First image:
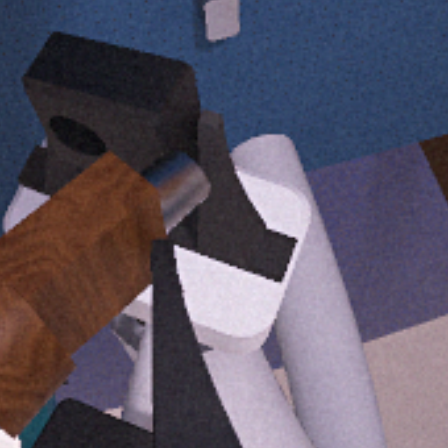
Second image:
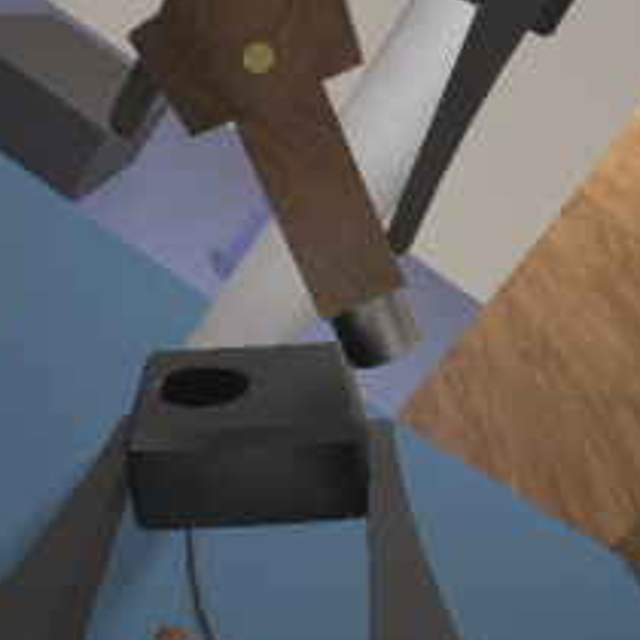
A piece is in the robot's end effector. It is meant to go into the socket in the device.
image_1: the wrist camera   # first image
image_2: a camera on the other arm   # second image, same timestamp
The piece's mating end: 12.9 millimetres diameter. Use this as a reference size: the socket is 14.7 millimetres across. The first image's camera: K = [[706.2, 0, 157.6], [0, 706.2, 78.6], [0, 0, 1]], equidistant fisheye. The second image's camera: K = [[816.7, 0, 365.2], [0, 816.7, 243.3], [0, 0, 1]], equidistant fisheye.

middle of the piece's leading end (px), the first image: (188, 171)
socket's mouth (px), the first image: (76, 137)
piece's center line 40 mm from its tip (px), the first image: (41, 297)
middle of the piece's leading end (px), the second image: (385, 349)
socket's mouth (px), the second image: (203, 385)
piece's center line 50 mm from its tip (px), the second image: (261, 63)
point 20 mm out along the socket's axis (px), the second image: (192, 265)
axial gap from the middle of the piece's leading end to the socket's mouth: 2.4 mm
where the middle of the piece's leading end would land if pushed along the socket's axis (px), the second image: (385, 363)
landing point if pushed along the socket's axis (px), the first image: (193, 162)

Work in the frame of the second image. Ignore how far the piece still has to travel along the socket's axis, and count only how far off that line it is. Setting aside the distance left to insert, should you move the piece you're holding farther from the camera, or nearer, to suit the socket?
Nearer

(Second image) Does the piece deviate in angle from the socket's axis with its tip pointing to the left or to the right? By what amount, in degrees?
right, 21.2°

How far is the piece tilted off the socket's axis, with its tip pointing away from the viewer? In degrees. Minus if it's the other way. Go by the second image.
-4.6

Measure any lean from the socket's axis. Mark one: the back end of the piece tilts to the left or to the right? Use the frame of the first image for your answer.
left
